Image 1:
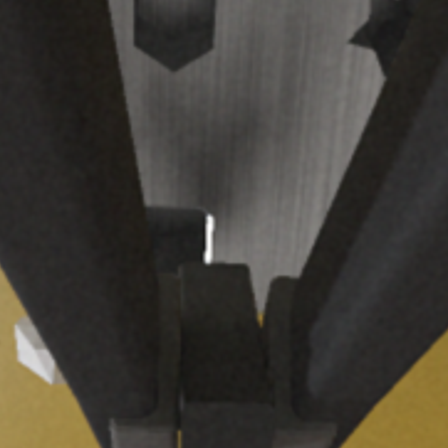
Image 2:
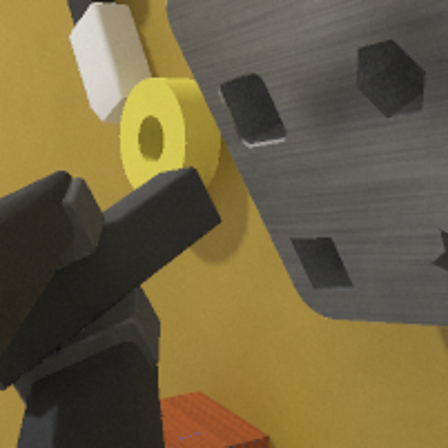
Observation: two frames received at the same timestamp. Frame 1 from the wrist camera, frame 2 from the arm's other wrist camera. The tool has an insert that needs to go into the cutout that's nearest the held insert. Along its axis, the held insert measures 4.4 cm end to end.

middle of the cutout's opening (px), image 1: [170, 246]
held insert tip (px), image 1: [213, 297]
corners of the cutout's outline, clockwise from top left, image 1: [133, 207], [209, 209], [206, 282], [134, 281]
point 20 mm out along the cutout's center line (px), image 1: [169, 301]
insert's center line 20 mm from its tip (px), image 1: [218, 355]
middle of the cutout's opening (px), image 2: [251, 111]
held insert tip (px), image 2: [189, 197]
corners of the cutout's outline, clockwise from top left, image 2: [215, 85], [258, 73], [288, 138], [244, 146]
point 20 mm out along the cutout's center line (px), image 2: [165, 167]
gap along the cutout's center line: 18.6 mm
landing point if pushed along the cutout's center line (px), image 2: [266, 144]
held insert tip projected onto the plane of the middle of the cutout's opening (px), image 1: [210, 247]
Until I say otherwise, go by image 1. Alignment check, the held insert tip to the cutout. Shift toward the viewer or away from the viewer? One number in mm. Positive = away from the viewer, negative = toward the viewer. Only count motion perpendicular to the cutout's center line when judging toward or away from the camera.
-0.3
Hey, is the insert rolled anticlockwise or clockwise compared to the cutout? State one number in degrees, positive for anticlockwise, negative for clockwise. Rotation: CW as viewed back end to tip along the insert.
0
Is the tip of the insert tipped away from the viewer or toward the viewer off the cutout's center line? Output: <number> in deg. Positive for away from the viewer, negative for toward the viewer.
3
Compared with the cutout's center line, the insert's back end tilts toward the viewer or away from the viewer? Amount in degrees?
3° toward
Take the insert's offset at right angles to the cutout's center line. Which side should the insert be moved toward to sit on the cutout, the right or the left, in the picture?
left
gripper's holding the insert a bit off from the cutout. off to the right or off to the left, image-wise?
to the right
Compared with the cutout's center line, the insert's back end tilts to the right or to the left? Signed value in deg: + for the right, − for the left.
1
